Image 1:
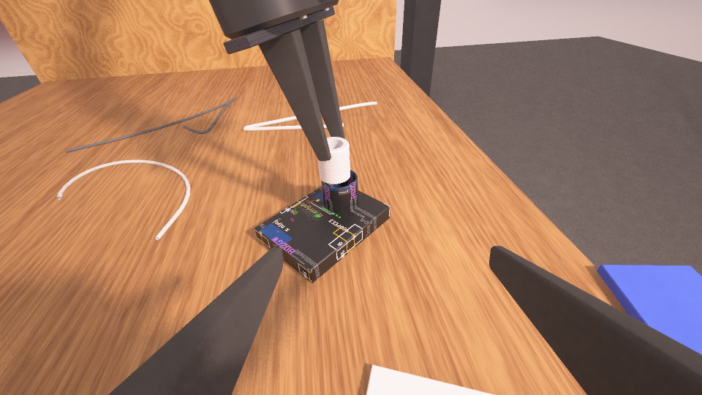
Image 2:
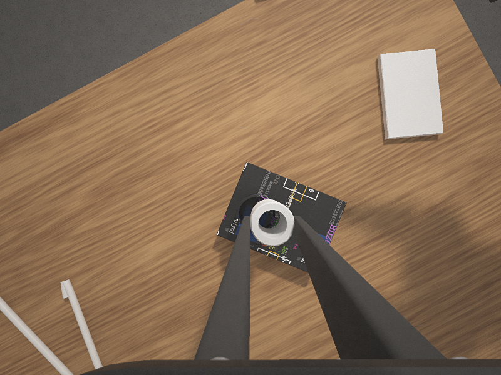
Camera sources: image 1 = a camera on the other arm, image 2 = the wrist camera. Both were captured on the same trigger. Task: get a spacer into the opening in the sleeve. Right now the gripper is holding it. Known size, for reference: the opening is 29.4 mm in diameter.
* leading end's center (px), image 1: (335, 175)
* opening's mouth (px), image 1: (339, 177)
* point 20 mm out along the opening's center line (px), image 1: (338, 158)
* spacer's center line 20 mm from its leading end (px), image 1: (333, 155)
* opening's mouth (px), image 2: (256, 215)
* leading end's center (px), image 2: (268, 217)
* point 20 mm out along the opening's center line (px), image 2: (257, 219)
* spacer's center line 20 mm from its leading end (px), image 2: (270, 221)
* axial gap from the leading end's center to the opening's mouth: 8.0 mm
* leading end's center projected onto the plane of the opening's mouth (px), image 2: (267, 215)
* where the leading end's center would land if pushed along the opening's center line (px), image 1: (335, 182)
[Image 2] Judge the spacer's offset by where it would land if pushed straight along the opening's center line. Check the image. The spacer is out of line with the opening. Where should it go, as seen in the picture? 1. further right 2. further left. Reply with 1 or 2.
2
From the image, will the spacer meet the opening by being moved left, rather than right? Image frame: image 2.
Yes
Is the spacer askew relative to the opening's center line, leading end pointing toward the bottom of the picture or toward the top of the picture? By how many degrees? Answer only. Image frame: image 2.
0°
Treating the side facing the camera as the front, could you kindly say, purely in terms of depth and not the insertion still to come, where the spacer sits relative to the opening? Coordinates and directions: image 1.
In front of it
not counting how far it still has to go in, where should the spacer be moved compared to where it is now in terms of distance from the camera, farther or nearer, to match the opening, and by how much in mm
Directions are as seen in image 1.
farther, 7.8 mm
